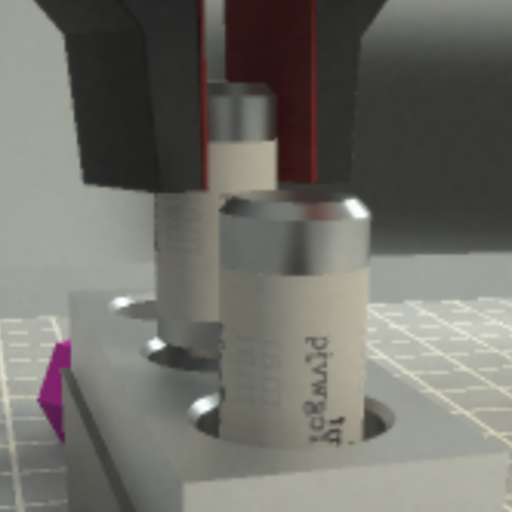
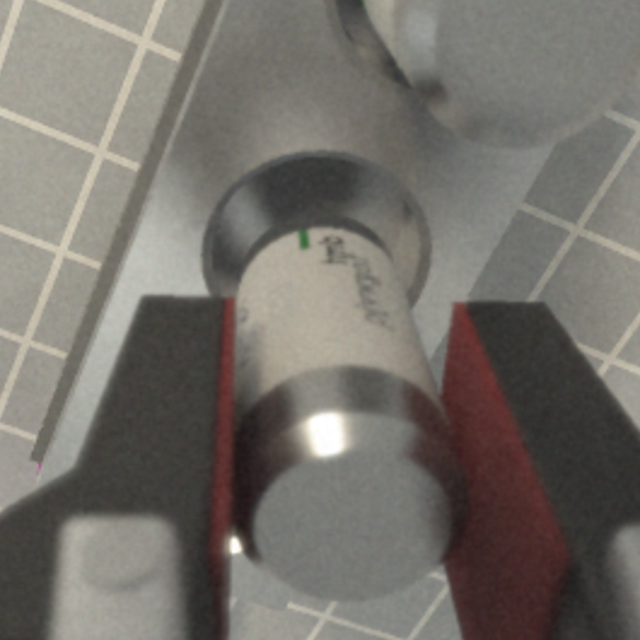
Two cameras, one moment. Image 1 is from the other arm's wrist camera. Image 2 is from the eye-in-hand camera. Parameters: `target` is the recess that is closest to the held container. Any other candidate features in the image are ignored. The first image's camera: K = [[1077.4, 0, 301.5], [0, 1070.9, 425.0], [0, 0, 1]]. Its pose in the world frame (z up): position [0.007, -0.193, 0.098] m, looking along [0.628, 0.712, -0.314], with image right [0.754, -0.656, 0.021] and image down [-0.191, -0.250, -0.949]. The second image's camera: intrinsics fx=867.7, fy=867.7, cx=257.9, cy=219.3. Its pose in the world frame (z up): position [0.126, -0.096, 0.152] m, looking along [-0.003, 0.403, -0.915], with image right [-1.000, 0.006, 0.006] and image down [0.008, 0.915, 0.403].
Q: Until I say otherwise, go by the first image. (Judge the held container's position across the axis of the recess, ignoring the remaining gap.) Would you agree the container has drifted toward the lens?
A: No

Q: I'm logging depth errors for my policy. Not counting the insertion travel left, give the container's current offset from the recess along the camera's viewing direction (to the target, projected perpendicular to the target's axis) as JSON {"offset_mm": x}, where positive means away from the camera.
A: {"offset_mm": 2}

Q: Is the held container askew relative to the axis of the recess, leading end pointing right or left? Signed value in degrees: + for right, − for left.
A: 0

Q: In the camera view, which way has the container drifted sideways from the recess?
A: To the left

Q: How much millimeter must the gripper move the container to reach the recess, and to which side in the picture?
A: 2 mm to the right

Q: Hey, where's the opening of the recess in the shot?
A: [225, 350]

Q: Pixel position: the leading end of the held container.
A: [215, 346]

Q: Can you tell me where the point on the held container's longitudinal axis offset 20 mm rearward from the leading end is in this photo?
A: [215, 233]

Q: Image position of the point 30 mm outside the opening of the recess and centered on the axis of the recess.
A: [225, 176]

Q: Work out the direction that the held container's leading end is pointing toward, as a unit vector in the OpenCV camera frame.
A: [-0.02, 0.95, 0.31]

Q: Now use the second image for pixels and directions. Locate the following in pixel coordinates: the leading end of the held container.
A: [316, 278]

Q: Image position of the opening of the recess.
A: [316, 259]

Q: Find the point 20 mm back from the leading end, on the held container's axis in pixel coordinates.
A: [329, 363]

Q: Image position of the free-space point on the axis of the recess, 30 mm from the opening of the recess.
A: [336, 395]

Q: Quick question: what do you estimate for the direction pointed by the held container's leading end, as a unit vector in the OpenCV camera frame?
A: [-0.01, -0.40, 0.92]

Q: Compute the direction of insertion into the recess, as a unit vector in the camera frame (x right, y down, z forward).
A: [-0.01, -0.40, 0.92]

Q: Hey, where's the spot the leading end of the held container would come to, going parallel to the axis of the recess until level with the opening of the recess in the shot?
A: [316, 278]

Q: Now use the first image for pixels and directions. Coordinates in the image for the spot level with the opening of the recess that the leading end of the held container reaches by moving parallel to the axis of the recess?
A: [215, 347]
